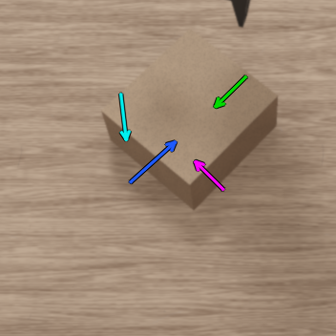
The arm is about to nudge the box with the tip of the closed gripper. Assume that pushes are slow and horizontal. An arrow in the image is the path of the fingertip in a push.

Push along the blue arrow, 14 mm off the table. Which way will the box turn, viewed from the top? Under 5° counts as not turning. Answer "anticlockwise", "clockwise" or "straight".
straight
